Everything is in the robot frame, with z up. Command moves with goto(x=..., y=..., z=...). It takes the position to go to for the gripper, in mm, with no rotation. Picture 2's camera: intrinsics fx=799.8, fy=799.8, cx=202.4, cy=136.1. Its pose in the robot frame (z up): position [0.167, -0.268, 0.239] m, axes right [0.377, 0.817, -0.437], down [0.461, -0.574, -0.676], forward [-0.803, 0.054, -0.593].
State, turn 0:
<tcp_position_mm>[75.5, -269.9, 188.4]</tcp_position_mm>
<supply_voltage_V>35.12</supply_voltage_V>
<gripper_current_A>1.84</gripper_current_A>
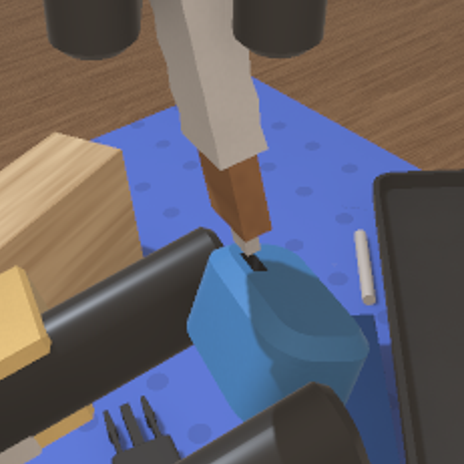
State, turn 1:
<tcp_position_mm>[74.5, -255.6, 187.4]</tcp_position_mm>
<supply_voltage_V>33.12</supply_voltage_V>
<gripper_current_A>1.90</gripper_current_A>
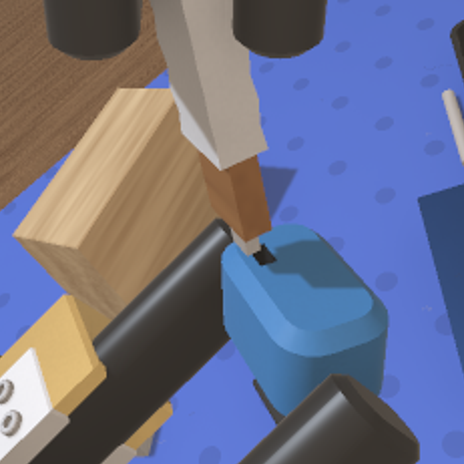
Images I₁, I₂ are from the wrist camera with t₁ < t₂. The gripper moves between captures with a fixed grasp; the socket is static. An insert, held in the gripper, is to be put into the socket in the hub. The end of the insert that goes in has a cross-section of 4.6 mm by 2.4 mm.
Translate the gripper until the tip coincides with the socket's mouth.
goto(x=73.4, y=-254.4, z=182.8)
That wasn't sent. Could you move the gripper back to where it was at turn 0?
goto(x=75.5, y=-269.9, z=188.4)
